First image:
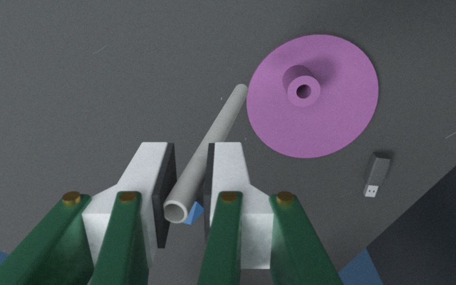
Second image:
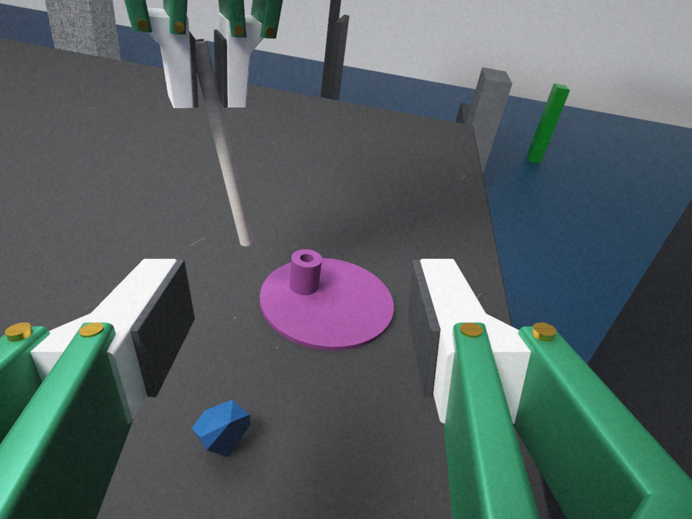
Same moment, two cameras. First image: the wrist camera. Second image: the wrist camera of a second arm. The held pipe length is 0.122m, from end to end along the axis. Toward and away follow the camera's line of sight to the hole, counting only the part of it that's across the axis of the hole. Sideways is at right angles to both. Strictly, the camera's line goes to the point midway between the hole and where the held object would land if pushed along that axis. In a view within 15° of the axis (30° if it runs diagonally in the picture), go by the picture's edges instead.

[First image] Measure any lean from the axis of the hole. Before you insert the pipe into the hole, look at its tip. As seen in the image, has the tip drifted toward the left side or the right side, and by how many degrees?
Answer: The right side, 10 degrees
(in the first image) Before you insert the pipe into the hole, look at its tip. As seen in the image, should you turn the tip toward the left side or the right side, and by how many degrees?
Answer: The left side, 10 degrees
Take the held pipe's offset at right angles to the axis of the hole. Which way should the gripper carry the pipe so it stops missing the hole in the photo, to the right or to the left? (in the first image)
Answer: It should carry it to the right.
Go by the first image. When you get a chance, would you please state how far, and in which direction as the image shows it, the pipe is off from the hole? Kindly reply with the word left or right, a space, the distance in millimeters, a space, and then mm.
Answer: left 36.1 mm
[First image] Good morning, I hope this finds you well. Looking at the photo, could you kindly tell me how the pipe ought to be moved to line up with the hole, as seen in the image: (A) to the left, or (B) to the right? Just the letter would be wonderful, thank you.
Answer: B
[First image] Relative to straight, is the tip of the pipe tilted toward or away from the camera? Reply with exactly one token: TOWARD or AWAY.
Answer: AWAY
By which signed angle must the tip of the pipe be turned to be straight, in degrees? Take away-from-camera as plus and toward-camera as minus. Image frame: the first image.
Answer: -6°
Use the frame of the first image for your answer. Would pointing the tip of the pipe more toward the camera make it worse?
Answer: No
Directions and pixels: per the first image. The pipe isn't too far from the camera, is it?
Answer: No, it isn't.
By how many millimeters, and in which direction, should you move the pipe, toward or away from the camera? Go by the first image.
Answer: 19.9 mm away from the camera
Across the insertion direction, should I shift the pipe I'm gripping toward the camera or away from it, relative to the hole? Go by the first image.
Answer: I should shift it away from the camera.
